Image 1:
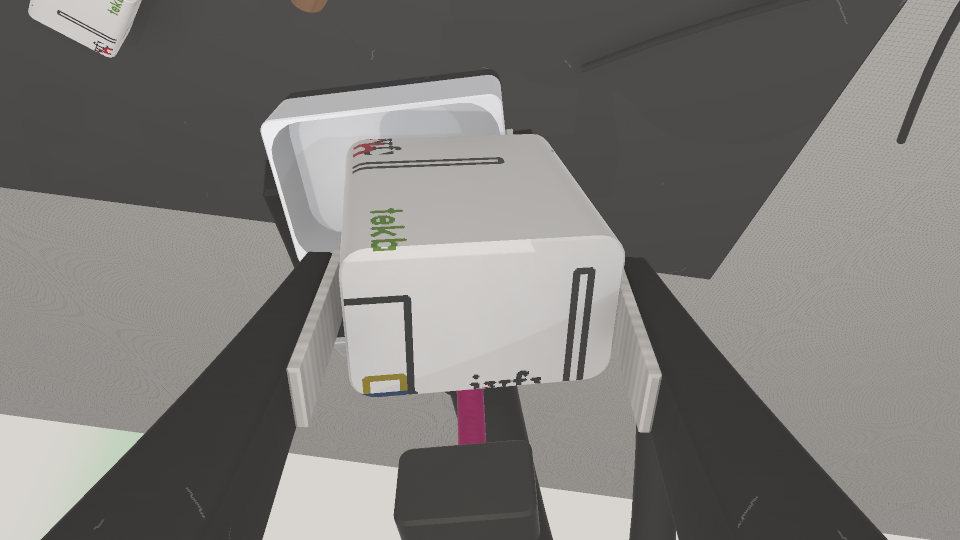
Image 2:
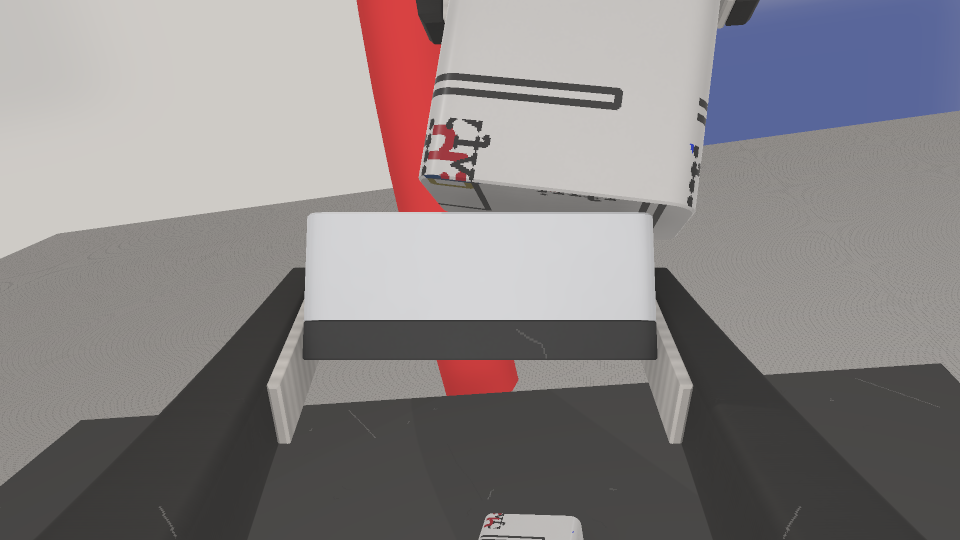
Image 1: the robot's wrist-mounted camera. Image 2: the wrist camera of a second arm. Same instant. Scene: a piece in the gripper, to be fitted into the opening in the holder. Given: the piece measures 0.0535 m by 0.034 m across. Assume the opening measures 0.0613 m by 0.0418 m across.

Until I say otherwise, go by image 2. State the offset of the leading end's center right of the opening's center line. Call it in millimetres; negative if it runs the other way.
15.7
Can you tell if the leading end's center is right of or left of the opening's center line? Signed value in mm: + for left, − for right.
-15.7
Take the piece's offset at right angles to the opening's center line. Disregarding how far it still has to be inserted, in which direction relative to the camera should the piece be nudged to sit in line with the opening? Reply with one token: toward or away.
away
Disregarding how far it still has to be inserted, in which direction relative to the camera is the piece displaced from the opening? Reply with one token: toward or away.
toward
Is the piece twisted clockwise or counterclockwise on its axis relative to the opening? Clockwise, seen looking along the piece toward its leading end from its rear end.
Clockwise
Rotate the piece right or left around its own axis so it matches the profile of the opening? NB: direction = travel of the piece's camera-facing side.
Right
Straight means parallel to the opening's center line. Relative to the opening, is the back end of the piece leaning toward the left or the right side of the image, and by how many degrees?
Toward the right side, 8.9 degrees
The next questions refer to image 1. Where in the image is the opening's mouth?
(393, 186)
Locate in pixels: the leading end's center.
(450, 197)
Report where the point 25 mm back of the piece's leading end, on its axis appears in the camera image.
(462, 239)
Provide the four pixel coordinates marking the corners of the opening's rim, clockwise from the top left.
(263, 126), (496, 98), (512, 242), (303, 263)
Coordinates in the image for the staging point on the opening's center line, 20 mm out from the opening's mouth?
(384, 218)
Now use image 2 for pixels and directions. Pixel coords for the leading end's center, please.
(554, 211)
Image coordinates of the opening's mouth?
(479, 234)
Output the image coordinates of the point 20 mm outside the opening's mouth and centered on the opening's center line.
(479, 143)
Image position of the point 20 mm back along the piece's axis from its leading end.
(567, 120)
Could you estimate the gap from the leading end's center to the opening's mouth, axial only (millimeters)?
4.3
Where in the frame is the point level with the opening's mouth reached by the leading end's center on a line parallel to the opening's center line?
(554, 231)
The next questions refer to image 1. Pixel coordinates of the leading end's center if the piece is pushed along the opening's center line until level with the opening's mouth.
(451, 190)
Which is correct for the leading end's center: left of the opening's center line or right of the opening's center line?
Right
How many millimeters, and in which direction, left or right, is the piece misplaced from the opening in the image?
15.7 mm, right
